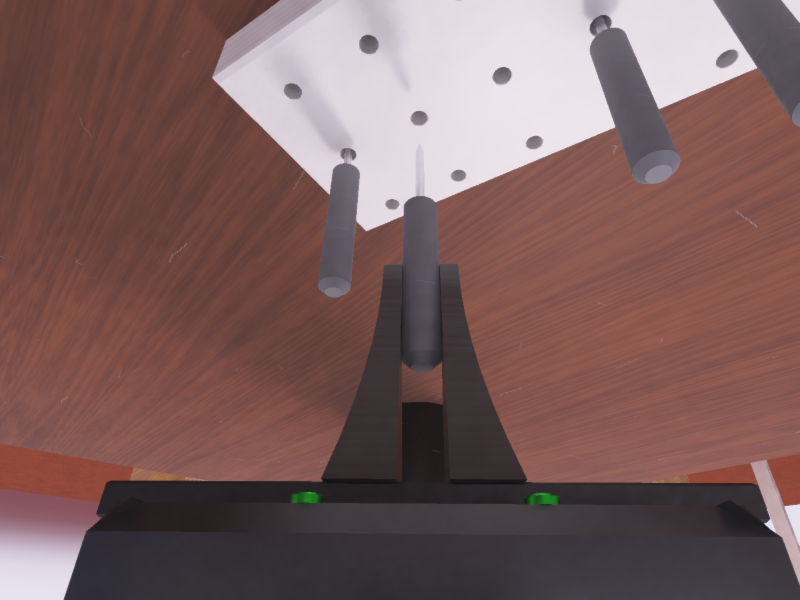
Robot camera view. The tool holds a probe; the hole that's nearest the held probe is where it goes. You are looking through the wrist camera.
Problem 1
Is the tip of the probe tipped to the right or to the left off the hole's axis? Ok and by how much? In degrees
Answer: 0 deg
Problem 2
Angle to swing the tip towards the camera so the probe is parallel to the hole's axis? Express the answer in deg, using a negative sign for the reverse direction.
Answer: 0
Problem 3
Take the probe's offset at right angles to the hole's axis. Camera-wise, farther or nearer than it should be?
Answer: Nearer
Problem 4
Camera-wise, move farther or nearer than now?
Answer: Farther
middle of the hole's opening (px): (419, 118)
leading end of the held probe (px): (419, 143)
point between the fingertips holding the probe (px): (420, 268)
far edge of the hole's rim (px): (419, 125)
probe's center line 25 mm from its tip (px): (420, 205)
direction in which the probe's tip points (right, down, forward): [0.01, -0.83, 0.55]
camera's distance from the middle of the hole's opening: 16.5 cm
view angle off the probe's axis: 39 deg
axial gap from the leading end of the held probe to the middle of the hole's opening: 13.3 mm
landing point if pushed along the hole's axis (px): (419, 115)
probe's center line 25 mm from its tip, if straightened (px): (420, 205)
